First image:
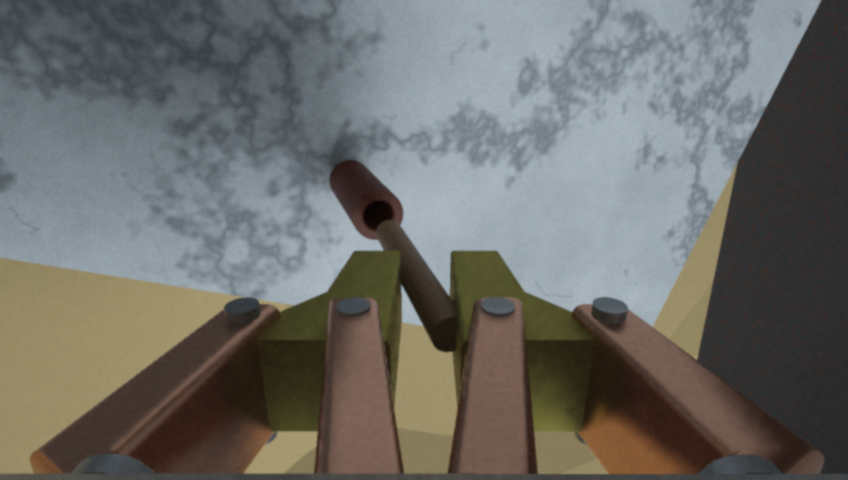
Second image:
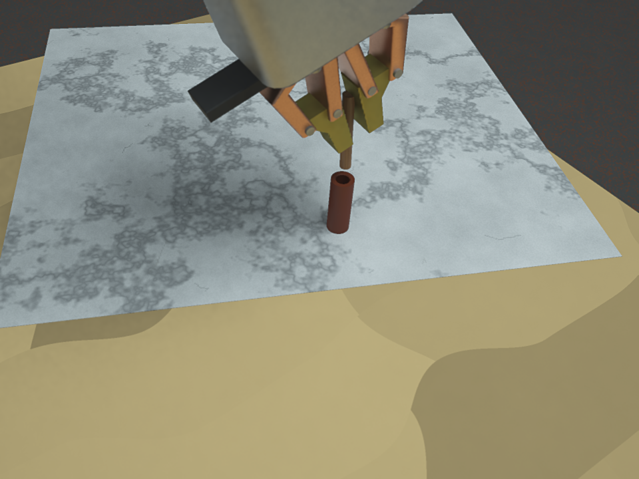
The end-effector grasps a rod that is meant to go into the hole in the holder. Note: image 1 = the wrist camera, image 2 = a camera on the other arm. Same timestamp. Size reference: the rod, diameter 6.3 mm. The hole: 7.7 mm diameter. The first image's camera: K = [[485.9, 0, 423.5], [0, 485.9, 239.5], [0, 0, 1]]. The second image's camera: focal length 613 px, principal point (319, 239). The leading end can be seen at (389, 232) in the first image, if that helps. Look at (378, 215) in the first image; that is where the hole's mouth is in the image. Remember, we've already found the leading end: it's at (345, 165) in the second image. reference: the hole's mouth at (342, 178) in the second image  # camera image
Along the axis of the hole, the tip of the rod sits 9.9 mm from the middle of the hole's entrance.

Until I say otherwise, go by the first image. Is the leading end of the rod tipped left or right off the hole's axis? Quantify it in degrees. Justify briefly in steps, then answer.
Leading end at (389, 232)
30 mm back along its center line: (423, 289)
If it were straight, that would be at (433, 288)
The difference has a component of 9.4 px left
At about 5.24 px/mm, that's 9.4 / 5.24 = 1.8 mm
Its rear end leans asin(1.8 / 30) = 3° that way, so its leading end points right
Final answer: 3 degrees right
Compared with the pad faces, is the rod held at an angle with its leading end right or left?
left
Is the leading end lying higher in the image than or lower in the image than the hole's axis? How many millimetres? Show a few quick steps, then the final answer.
Leading end at (389, 232), hole at (378, 215)
Gap along the axis ≈ 9.9 mm
Pushed straight in, it lands at (378, 219)
Its miss has a component of 3.6 px down in the image
Scale that way ≈ 3.72 px/mm
Offset = 3.6 / 3.72 = 1.0 mm
Final answer: 1.0 mm lower
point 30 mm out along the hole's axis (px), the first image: (415, 261)
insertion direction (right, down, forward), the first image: [-0.33, -0.35, 0.88]
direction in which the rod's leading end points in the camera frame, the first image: [-0.27, -0.36, 0.89]
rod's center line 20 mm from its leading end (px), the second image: (346, 136)
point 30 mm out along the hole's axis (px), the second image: (347, 134)
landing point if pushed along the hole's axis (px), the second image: (343, 179)
